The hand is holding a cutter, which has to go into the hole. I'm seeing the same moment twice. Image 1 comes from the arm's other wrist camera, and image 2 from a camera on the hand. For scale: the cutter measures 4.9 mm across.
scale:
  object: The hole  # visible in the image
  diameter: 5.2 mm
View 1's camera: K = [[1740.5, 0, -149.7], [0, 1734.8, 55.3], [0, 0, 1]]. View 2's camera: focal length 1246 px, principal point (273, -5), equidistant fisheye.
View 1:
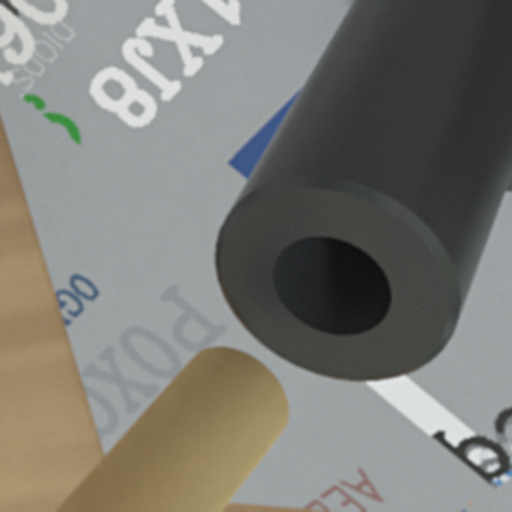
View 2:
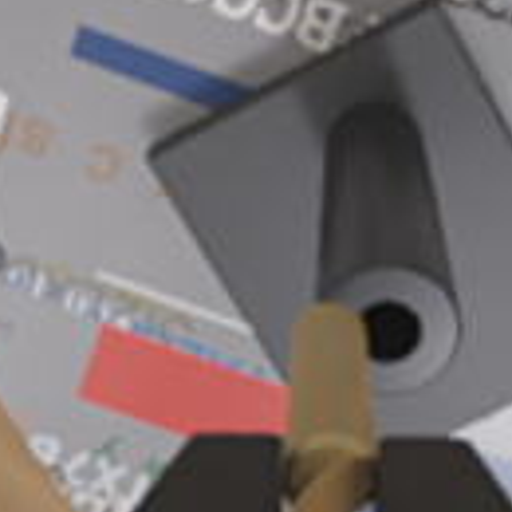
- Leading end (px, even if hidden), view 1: (240, 390)
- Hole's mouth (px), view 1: (331, 286)
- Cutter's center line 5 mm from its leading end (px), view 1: (189, 451)
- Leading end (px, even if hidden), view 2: (328, 334)
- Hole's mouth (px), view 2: (387, 332)
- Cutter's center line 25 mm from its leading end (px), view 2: (330, 480)
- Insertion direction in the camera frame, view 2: [0.06, -0.17, 0.98]
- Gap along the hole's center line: 4.0 mm
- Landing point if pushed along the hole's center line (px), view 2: (329, 310)
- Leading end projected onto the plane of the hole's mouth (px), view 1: (267, 337)

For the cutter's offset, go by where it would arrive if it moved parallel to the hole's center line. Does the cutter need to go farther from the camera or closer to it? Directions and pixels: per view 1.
Closer to the camera, by 4.3 mm.

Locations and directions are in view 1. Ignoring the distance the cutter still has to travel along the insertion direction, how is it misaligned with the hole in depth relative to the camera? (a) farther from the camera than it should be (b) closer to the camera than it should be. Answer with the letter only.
a

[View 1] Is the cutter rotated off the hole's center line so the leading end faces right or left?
Right

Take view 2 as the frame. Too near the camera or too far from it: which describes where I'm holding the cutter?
Too near the camera.

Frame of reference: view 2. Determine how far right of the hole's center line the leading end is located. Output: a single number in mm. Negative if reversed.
-4.2
